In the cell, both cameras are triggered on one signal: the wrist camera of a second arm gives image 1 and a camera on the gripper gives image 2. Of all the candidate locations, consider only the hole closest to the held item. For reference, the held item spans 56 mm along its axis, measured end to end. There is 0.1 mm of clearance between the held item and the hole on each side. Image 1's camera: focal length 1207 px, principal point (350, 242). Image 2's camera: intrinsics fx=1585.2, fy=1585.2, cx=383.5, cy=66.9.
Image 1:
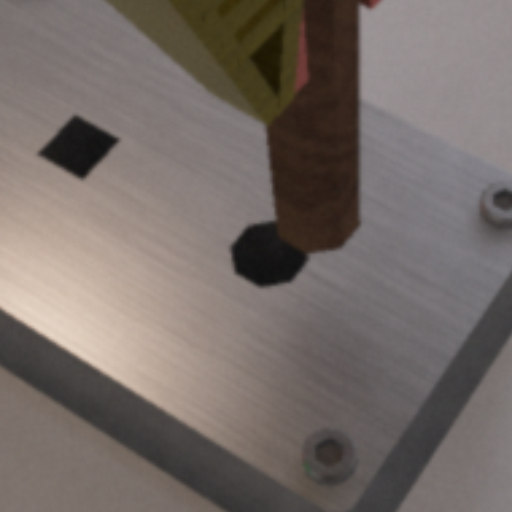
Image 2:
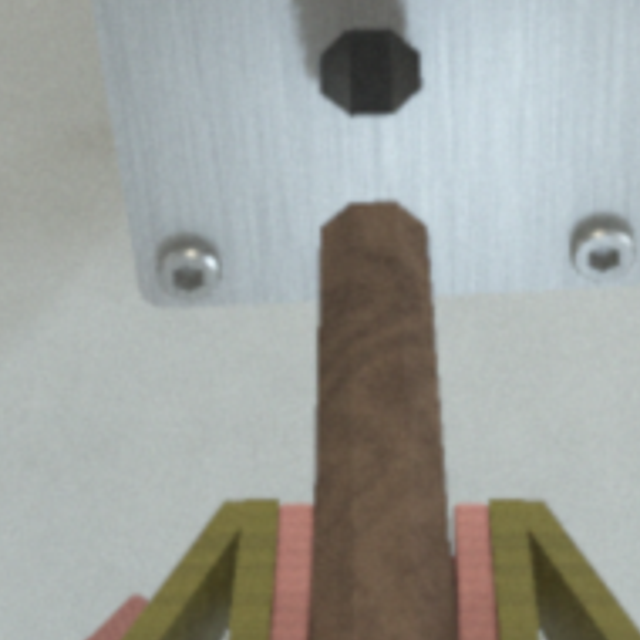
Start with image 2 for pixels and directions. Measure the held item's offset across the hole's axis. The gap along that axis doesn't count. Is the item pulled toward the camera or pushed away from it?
pushed
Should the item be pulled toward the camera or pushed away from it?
pulled
